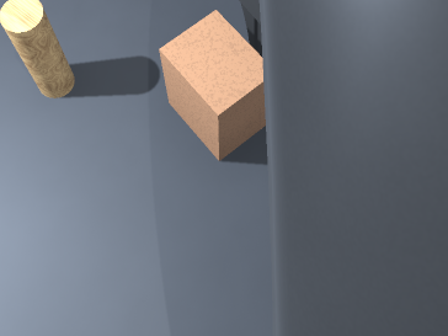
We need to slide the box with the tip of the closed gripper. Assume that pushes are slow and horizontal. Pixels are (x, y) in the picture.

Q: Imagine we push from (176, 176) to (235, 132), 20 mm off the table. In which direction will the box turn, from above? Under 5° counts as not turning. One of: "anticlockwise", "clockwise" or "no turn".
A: anticlockwise
